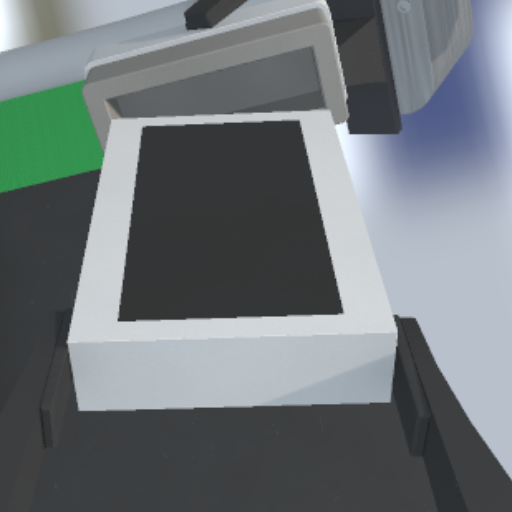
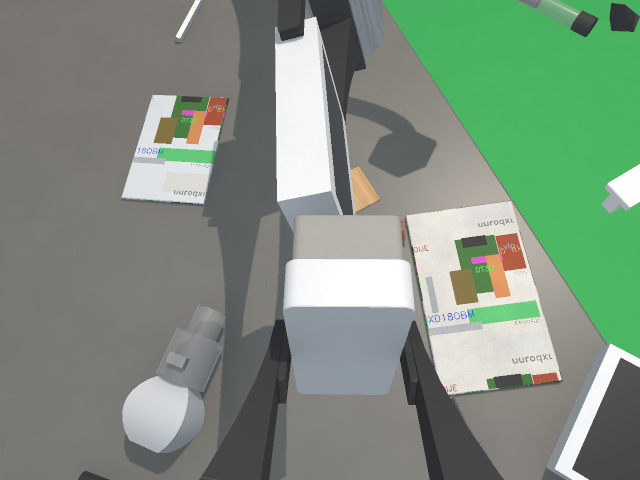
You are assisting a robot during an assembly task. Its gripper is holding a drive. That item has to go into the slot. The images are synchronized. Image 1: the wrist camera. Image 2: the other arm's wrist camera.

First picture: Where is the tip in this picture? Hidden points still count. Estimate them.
(221, 142)

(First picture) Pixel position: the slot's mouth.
(215, 104)

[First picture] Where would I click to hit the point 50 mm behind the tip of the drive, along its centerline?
(226, 256)

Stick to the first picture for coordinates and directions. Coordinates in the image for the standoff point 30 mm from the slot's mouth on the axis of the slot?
(215, 151)

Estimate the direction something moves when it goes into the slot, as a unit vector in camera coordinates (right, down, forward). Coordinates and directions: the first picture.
[0.03, -0.47, 0.88]

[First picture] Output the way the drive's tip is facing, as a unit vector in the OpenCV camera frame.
[0.01, -0.53, 0.85]

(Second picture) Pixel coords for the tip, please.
(325, 245)

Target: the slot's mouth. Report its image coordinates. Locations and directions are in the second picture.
(344, 276)

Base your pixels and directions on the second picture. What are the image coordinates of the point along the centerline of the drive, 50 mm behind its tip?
(317, 137)

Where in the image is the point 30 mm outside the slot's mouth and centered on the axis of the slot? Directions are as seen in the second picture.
(343, 201)

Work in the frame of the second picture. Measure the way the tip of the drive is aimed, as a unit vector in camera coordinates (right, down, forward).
[0.06, 0.83, -0.55]

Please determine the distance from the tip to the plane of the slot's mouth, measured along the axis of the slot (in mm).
11.8 mm

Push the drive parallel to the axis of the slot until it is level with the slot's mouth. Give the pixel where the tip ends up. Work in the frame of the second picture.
(325, 276)

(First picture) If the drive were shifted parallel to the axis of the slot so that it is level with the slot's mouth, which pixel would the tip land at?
(220, 125)

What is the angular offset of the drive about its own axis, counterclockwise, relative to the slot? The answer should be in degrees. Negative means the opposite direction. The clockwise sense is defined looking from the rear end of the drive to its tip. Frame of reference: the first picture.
-13

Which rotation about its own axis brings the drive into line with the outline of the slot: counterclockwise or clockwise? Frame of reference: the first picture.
Counterclockwise

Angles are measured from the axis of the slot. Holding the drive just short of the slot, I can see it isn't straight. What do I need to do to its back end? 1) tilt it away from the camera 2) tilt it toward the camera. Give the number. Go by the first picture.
2

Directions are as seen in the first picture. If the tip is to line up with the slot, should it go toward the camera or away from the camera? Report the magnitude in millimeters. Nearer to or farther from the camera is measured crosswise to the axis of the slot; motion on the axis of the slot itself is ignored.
Toward, 6.0 mm

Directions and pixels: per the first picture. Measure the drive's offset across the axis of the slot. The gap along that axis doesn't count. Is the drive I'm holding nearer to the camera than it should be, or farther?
It's farther than it should be.

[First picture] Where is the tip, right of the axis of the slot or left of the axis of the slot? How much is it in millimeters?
Right, 1.5 mm

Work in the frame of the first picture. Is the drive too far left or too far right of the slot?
right

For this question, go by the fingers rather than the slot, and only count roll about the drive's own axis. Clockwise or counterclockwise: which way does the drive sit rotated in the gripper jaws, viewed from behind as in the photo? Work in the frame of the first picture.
Counterclockwise

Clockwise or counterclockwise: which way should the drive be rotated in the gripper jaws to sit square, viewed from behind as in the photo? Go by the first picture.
Clockwise

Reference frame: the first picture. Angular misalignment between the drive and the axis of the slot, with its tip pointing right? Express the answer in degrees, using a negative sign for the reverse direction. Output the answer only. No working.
-1

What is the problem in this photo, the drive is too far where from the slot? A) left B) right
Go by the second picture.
A

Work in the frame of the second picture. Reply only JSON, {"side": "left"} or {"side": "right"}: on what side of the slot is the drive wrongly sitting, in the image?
{"side": "left"}
